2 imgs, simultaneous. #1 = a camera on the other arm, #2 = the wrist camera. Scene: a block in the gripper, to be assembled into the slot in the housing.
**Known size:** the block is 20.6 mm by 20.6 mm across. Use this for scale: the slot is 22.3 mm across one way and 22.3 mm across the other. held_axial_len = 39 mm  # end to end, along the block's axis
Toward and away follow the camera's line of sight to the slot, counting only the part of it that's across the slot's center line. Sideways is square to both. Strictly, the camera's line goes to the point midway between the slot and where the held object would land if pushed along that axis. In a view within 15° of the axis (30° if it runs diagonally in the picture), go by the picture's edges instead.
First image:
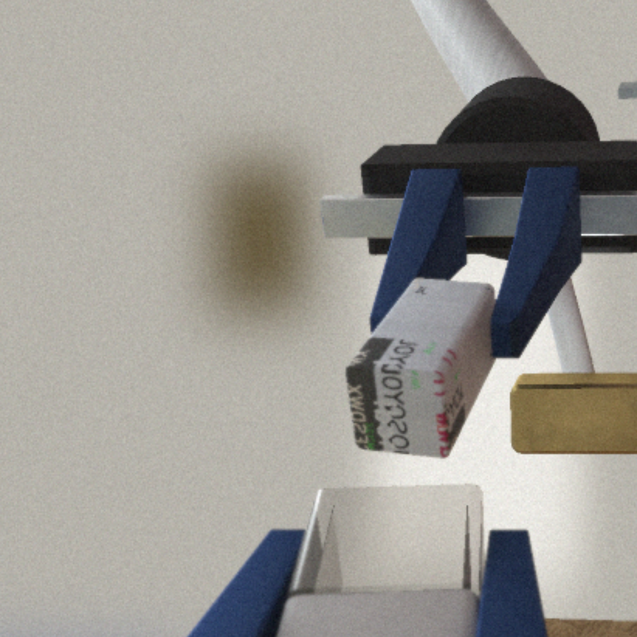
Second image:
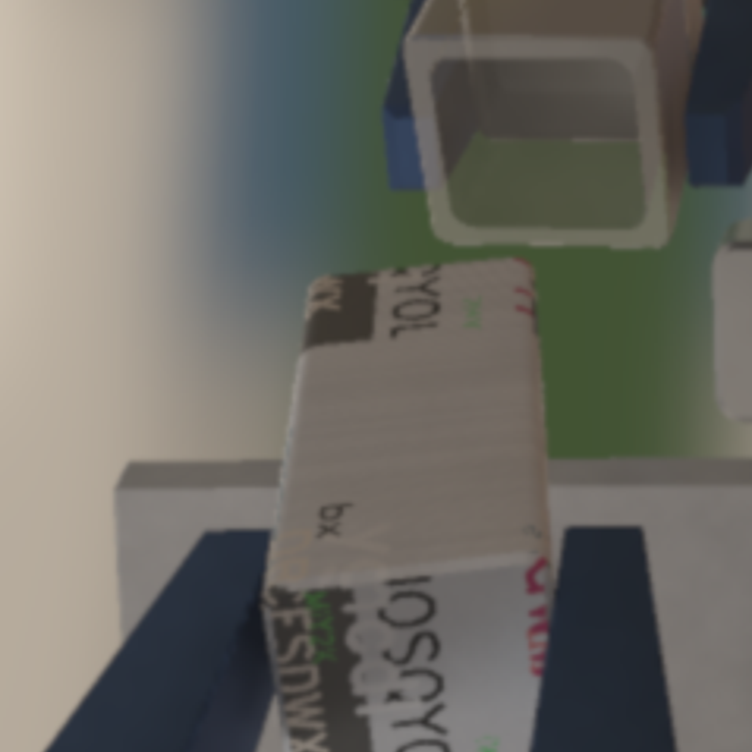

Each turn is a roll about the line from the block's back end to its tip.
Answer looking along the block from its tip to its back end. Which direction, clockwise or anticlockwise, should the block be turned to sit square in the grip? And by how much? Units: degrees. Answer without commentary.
anticlockwise, 1°
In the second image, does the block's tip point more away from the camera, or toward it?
away
